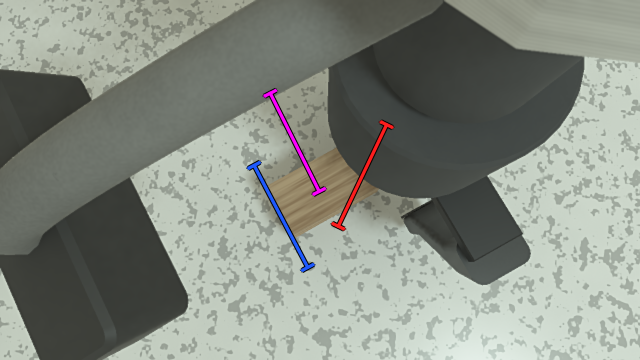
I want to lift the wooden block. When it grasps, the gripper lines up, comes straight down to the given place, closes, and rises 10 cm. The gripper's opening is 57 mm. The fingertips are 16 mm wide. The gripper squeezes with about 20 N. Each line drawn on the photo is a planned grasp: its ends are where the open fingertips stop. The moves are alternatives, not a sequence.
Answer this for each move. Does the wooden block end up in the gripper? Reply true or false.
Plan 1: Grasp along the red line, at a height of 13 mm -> false
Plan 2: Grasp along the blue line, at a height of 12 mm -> true
